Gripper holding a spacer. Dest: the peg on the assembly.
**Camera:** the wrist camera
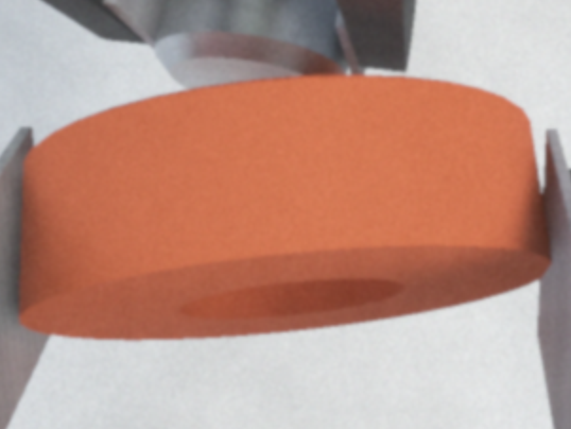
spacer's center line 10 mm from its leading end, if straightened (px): (268, 254)
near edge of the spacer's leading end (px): (301, 74)
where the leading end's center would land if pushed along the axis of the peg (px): (294, 90)
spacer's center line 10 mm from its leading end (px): (290, 254)
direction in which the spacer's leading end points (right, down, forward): [-0.11, -0.90, 0.42]

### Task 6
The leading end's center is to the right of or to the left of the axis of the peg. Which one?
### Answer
right

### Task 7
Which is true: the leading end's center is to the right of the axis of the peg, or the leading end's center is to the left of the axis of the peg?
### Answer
right
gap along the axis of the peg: 6.9 mm
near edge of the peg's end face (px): (250, 60)

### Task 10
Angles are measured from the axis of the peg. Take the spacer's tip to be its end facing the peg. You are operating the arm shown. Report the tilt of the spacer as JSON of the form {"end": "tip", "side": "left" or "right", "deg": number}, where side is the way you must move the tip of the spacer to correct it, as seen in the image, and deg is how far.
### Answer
{"end": "tip", "side": "right", "deg": 12.5}

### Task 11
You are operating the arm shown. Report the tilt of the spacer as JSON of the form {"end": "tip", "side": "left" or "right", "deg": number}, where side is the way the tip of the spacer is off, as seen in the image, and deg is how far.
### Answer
{"end": "tip", "side": "left", "deg": 12.5}
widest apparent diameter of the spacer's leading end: 506 px
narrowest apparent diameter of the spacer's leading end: 132 px
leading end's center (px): (284, 154)
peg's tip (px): (247, 84)
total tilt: 12.6°
